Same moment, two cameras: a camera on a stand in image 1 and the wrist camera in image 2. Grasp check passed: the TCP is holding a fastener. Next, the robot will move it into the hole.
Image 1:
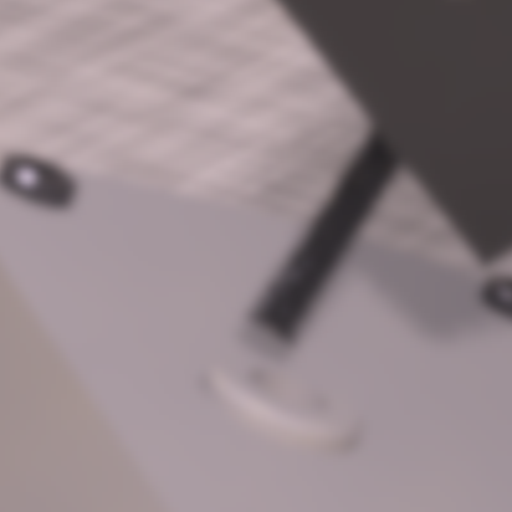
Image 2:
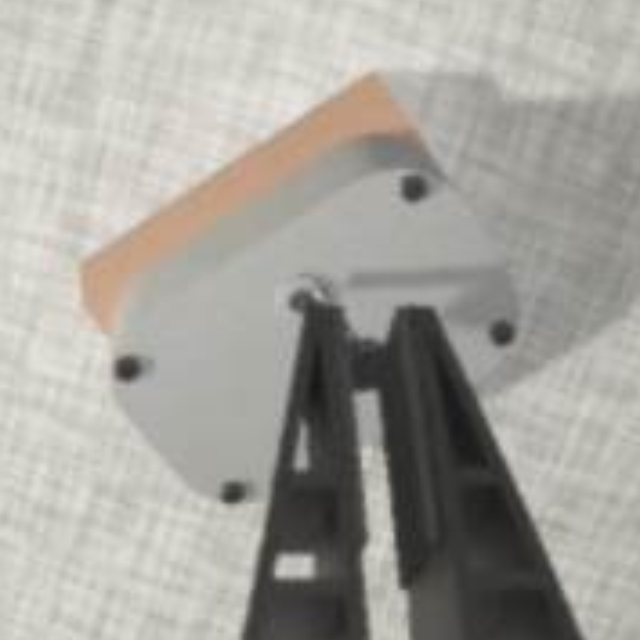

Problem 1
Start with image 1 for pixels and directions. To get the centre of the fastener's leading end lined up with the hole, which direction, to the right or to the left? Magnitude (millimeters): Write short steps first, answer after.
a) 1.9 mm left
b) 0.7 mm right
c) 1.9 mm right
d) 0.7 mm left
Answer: Tip at (268, 330), hole at (288, 390)
Gap along the axis ≈ 1.8 mm
Pushed straight in, it lands at (254, 364)
Its miss has a component of 41.3 px to the left
Scale that way ≈ 21.36 px/mm
Offset = 41.3 / 21.36 = 1.9 mm
Answer: c
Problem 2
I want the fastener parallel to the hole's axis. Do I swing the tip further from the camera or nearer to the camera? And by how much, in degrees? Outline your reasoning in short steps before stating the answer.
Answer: If it were straight, the fastener would be seen about 72° from end-on
It's seen about 87° from end-on
Its rear end leans 87 - 72 = 15° further from the camera, so its tip points nearer to the camera
Answer: 15 degrees further
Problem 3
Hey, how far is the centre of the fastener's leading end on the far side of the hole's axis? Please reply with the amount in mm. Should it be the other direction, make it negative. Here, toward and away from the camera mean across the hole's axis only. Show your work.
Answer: Image 1: tip at (268, 330), hole at (288, 390)
Image 2: tip at (314, 293), hole at (302, 301)
Let g be the gap along the axis, d the offset away from image 1's camera, and s the offset to the right in image 1
s ≈ -1.9 mm
In image 1 it looks 2.2 mm out along the axis: 0.95 g + 0.31 d = 2.2
In image 2 it looks 1.9 mm across the axis (right is positive): 0.98 d - 0.18 s = 1.9
Solving: g = 1.8 mm, d = 1.6 mm
Answer: 1.6
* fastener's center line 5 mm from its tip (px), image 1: (326, 240)
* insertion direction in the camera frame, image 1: [-0.34, 0.87, 0.36]
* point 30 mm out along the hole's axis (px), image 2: (331, 407)
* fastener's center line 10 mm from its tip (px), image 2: (341, 332)
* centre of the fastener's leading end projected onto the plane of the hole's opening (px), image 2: (312, 288)
